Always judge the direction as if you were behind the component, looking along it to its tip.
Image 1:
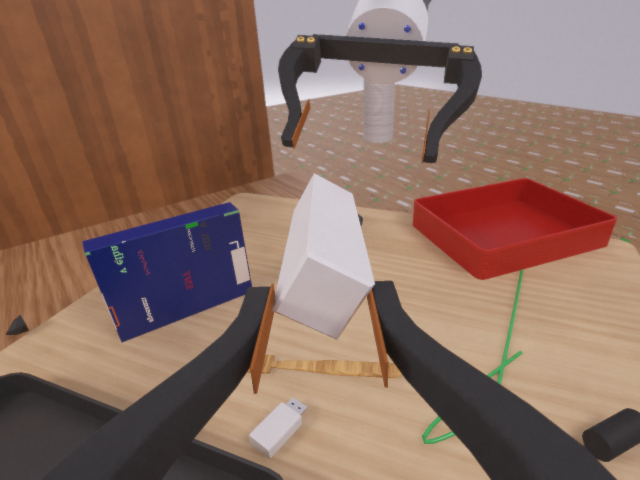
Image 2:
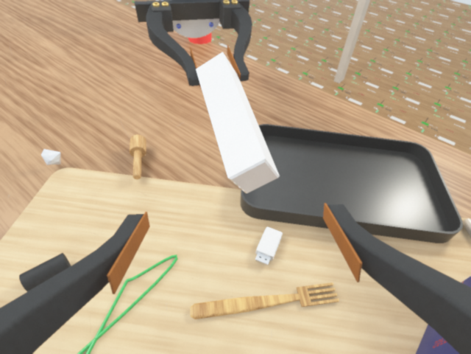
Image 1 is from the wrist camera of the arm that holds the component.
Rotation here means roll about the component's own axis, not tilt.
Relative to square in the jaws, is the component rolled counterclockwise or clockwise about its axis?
Clockwise
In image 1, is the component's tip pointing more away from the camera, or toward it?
Away
